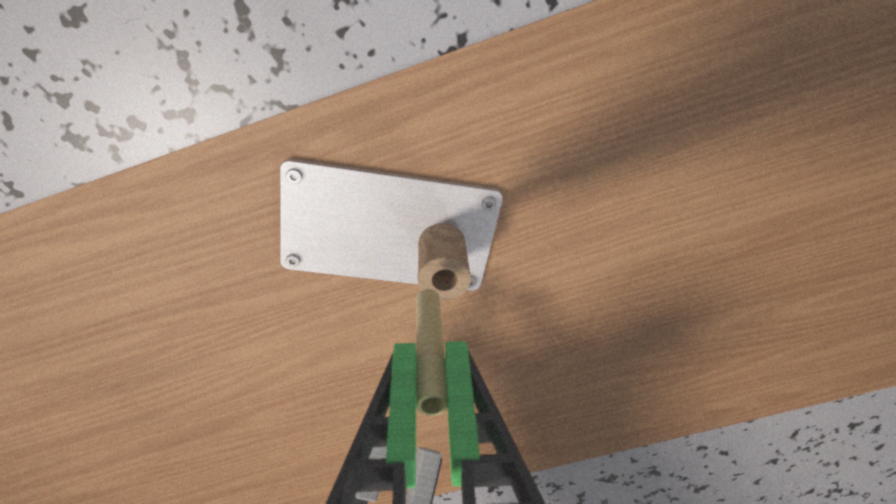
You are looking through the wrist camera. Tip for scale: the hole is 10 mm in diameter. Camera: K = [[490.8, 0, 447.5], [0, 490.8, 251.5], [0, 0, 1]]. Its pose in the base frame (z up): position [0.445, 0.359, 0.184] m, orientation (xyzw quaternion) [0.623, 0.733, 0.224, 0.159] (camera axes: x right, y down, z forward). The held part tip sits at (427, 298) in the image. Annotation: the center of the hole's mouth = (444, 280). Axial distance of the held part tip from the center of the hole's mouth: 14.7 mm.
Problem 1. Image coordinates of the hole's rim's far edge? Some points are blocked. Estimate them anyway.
(444, 290)
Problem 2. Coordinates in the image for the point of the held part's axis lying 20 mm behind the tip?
(429, 336)
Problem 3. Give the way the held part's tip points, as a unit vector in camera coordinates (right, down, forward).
[-0.06, -0.51, 0.86]
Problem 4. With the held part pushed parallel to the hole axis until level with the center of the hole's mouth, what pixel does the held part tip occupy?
(427, 275)
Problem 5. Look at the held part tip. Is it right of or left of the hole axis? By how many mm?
6.4 mm left
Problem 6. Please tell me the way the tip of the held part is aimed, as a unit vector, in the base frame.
[0.02, -0.01, -1.00]
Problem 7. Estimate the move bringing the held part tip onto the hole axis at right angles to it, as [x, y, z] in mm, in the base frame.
[1.4, 6.8, 0.0]
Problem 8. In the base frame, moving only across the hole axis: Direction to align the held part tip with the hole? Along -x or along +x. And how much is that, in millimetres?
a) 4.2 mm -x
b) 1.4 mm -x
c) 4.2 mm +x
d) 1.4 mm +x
d
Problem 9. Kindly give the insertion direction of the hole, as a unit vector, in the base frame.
[0.00, 0.00, -1.00]
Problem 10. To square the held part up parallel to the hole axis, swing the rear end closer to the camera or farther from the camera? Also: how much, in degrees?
1° farther
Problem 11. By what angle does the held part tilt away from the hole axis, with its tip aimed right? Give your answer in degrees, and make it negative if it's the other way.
-1
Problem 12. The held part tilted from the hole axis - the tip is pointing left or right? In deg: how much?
1° left
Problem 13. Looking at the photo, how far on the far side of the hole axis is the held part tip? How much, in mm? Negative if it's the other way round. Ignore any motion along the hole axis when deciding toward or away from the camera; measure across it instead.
-2.7
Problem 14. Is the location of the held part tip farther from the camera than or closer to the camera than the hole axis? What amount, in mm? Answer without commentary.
2.7 mm closer
